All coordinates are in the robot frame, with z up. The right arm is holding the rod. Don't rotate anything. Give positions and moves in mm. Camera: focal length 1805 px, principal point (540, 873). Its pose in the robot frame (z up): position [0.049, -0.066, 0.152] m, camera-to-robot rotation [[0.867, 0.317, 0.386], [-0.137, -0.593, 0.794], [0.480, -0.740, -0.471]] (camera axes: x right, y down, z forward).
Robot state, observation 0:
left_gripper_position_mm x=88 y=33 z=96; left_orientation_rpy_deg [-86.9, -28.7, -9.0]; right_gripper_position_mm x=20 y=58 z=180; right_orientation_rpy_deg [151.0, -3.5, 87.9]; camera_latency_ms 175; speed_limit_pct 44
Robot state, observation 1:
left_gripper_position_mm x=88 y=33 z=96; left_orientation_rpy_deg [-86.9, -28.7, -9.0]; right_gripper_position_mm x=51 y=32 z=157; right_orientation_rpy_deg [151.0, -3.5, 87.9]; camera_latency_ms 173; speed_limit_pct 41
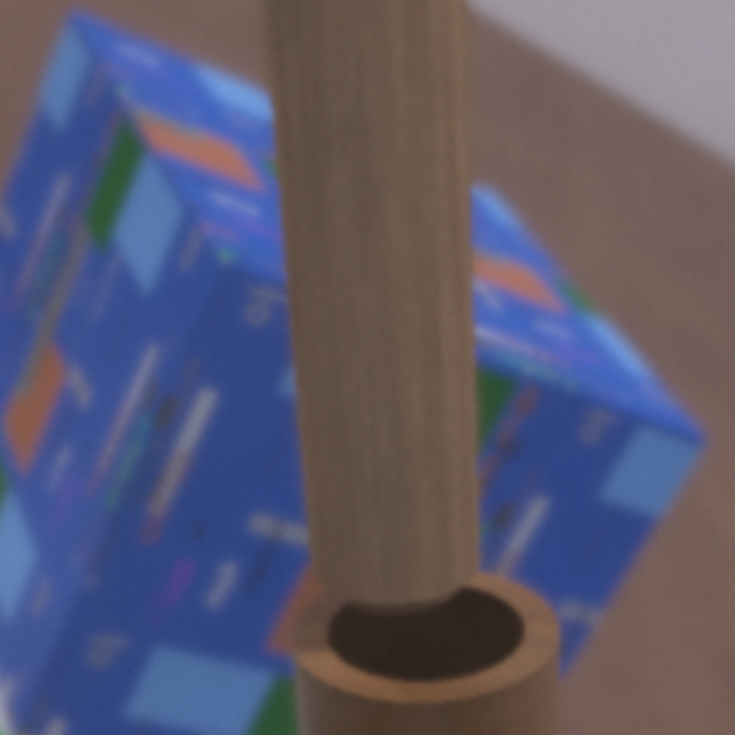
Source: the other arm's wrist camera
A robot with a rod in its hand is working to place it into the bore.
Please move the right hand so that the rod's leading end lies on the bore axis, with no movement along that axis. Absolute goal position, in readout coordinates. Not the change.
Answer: x=52 y=28 z=158

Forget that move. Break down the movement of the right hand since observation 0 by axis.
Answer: x=31 y=-26 z=-23

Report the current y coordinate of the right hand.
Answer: 32 mm
